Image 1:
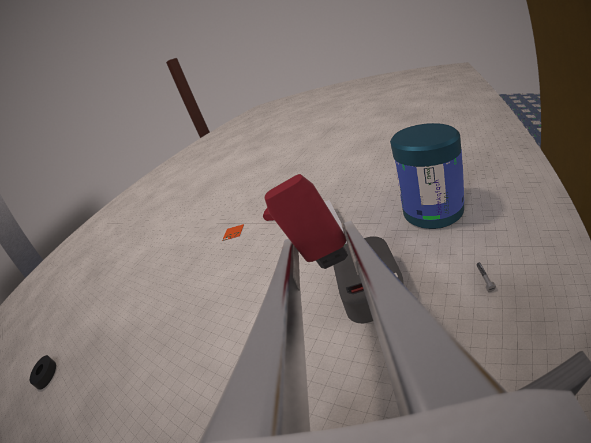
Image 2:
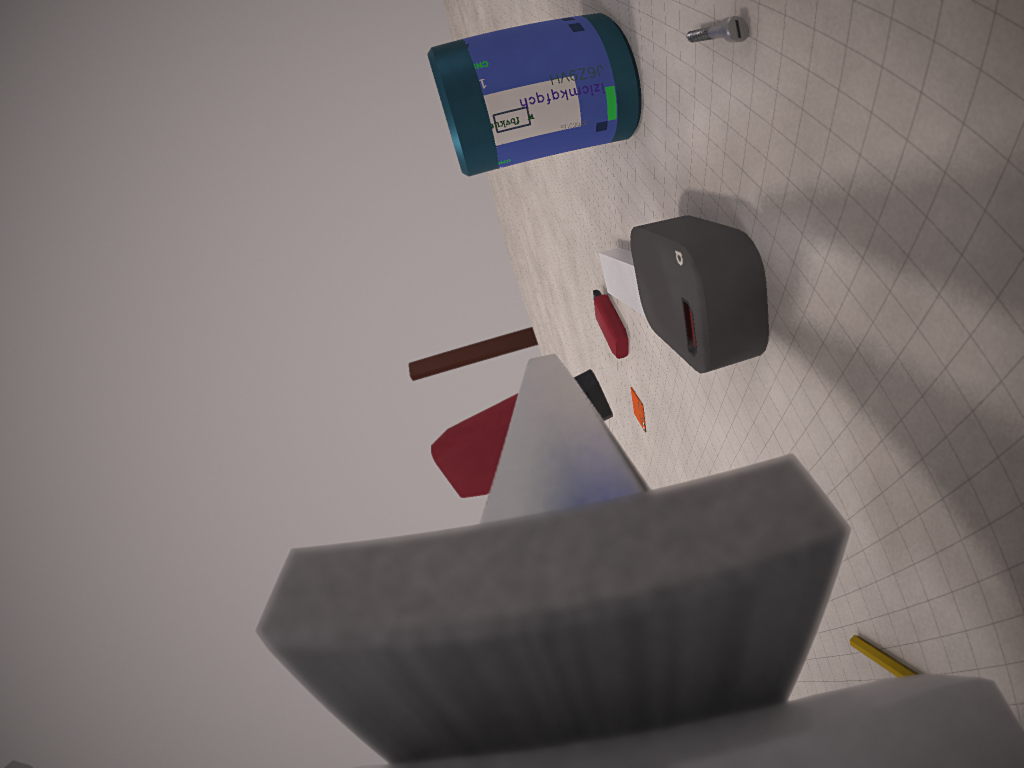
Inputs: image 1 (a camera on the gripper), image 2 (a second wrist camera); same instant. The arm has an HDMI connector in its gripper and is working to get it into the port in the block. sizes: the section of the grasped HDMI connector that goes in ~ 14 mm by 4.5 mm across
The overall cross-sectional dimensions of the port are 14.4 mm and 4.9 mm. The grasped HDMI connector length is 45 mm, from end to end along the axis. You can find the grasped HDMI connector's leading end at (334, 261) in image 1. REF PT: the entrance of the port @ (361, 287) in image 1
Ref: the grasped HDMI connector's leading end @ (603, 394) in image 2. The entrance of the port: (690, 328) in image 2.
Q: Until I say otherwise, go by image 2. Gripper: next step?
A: Swing the HDMI connector's rear end 10.9 degrees up in the image and 4.5 degrees closer to the camera, pivoting on its leading end. Move the HDMI connector 9.9 mm up in the image. Then push it straight in.

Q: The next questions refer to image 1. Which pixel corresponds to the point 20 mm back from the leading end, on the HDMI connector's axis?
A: (314, 231)

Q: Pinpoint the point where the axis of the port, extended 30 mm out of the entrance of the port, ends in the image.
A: (349, 245)

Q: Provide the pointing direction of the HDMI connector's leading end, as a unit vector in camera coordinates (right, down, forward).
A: [0.51, 0.71, 0.48]

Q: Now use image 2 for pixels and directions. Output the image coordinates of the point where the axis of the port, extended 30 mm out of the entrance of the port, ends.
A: (582, 359)

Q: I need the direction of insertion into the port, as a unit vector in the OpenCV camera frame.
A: [0.96, -0.27, -0.02]

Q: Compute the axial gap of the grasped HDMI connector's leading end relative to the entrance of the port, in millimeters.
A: 27.3

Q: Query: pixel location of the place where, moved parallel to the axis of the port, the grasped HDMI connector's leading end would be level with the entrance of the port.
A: (701, 365)

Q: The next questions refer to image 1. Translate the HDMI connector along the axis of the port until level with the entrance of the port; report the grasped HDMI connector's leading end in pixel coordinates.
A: (347, 298)

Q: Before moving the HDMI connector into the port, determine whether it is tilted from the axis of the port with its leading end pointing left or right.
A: Right

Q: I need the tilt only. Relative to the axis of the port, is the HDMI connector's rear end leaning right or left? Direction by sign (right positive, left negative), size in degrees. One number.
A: -11.7
